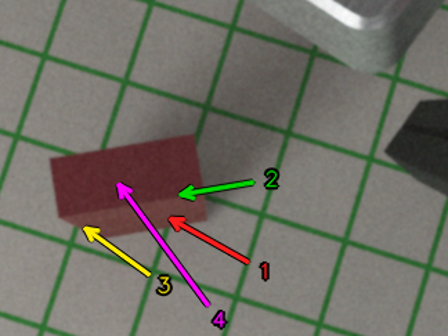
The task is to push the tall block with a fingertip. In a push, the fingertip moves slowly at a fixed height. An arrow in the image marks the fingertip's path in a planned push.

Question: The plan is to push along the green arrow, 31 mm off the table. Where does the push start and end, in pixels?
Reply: From (252, 182) to (181, 194)

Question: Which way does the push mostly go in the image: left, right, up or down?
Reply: left

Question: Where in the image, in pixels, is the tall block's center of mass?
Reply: (140, 194)

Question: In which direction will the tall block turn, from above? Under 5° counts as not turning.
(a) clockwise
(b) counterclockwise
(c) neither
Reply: c
